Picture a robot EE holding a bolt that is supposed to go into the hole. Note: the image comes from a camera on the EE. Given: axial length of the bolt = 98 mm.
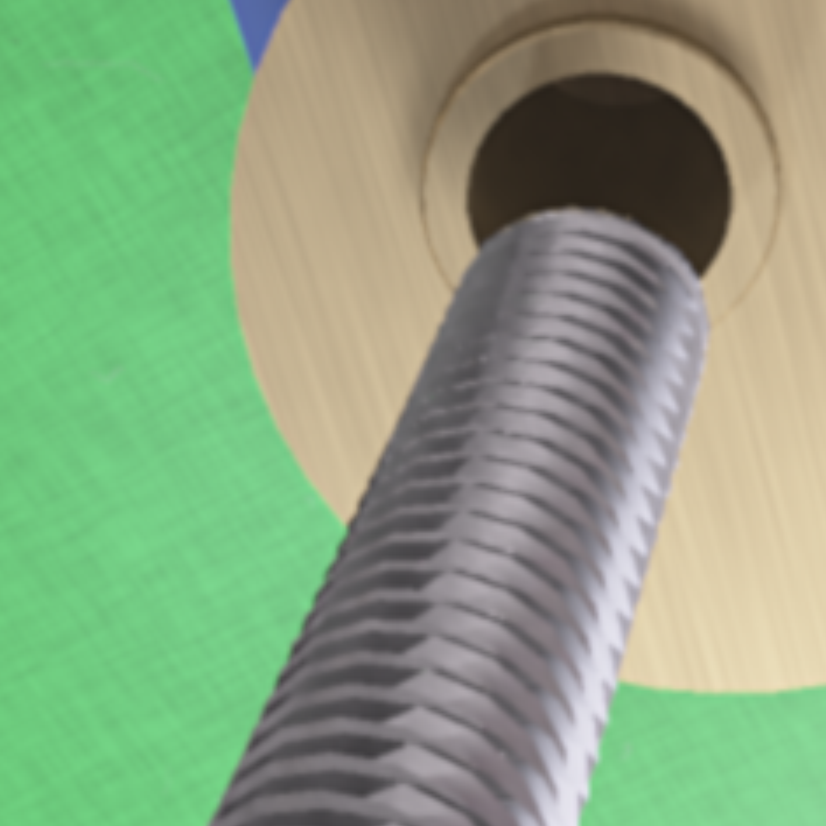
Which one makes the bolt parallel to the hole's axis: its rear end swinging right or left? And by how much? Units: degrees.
7 deg right
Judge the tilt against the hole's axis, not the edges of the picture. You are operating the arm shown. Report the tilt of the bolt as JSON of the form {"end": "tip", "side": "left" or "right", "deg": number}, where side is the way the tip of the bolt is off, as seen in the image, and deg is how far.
{"end": "tip", "side": "right", "deg": 7}
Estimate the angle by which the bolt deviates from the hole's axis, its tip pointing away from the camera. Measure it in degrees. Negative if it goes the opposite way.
-6
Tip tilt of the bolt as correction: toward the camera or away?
As correction, the tip should be tilted 6° away from the camera.
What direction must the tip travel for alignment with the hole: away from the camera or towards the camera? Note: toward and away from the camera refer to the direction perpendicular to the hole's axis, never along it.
towards
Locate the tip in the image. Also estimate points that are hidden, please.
(583,320)
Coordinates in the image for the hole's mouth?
(598,201)
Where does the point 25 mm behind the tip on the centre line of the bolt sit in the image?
(520,491)
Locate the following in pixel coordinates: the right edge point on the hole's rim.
(731,214)
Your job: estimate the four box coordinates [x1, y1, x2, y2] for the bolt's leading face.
[468, 212, 701, 422]
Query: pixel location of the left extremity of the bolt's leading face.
(468,301)
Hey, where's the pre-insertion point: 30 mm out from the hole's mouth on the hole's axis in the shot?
(581,350)
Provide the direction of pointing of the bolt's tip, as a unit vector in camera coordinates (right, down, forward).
[0.25, -0.54, 0.80]
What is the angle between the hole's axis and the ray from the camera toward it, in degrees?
20
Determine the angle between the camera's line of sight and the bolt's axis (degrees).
30
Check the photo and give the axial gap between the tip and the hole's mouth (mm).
12.6
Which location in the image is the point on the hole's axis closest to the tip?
(591,258)
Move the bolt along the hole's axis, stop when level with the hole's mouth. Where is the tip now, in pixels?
(590,260)
